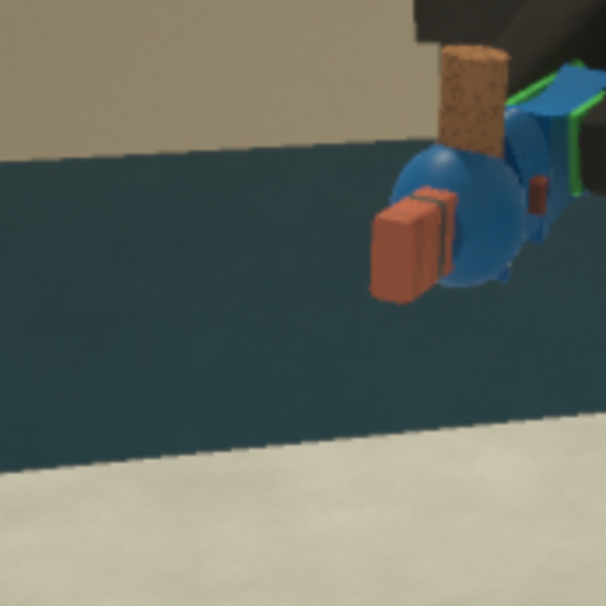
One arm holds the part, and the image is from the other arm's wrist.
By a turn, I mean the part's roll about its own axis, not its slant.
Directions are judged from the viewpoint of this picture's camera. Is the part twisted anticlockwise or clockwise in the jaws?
Clockwise
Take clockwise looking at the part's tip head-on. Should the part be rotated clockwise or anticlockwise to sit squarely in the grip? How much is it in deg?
Anticlockwise, 7 degrees
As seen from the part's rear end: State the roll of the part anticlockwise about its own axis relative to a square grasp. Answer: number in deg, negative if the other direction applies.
7
